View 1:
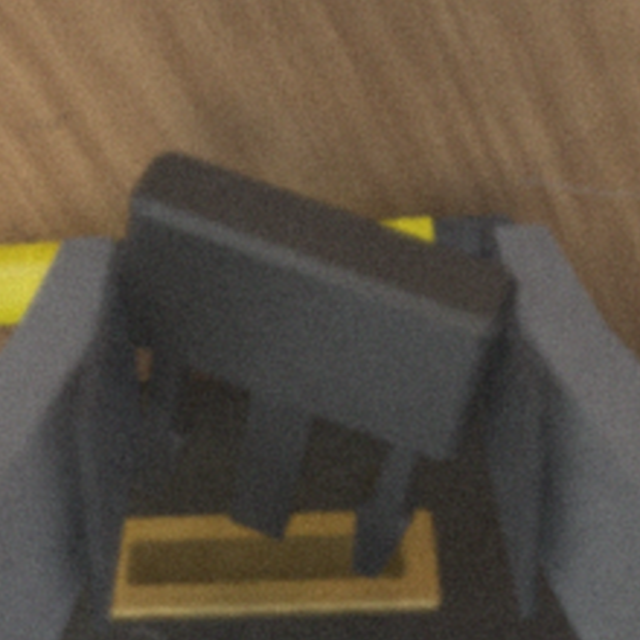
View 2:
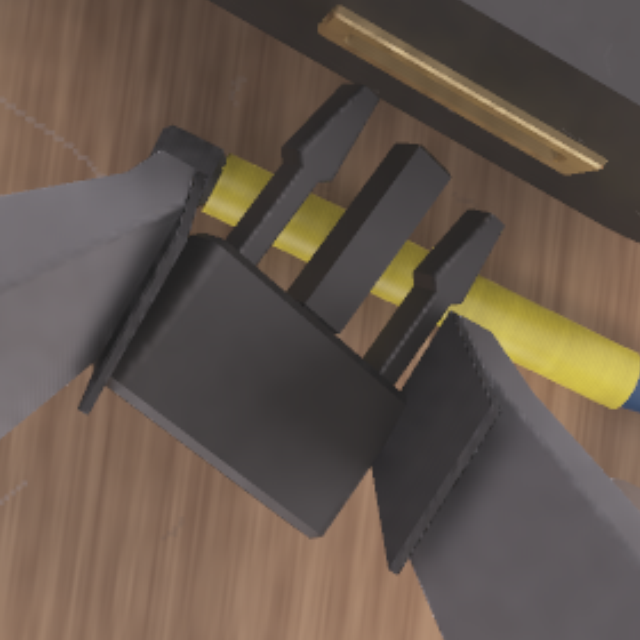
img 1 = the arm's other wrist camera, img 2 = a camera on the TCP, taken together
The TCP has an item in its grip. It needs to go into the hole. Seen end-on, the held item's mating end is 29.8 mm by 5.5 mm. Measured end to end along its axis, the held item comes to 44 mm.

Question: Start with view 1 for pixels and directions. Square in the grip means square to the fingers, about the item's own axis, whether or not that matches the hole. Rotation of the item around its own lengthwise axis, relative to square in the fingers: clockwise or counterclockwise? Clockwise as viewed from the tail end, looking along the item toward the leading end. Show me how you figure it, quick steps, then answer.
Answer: Across its leading end, its midline runs from (145, 467) to (384, 559)
Square in the fingers, that would run from (135, 506) to (390, 520)
So it's rolled about 21° clockwise
Answer: Clockwise

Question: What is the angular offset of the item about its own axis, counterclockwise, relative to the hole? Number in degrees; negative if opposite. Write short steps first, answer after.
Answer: Across its leading end, its midline runs from (145, 467) to (384, 559)
Matched to the hole, that would run from (135, 505) to (390, 521)
So it's rolled about 20° clockwise
Answer: -20

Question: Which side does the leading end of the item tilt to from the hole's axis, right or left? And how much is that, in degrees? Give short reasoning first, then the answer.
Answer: Leading end at (263, 513)
30 mm back along its center line: (302, 333)
If it were straight, that would be at (252, 309)
The difference has a component of 48.8 px right
At about 10.89 px/mm, that's 48.8 / 10.89 = 4.5 mm
Its tail end leans asin(4.5 / 30) = 9° that way, so its leading end points left
Answer: 9 degrees left

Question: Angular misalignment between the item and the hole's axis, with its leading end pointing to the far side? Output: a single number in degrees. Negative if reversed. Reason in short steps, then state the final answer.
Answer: If it were straight, the item would be seen about 38° from end-on
It's seen about 33° from end-on
Its tail end leans 38 - 33 = 5° to the near side, so its leading end points to the far side
Answer: 5
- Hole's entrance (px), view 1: (266, 559)
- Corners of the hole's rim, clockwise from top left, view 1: (127, 540), (404, 532), (408, 578), (123, 586)
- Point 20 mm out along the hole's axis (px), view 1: (259, 436)
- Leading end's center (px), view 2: (425, 157)
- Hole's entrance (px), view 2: (455, 100)
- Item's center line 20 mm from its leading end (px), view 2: (328, 290)
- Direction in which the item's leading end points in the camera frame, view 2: [0.58, -0.78, 0.22]
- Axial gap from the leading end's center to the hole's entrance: 7.9 mm
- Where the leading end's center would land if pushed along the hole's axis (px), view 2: (455, 99)
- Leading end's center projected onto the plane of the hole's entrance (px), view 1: (266, 559)
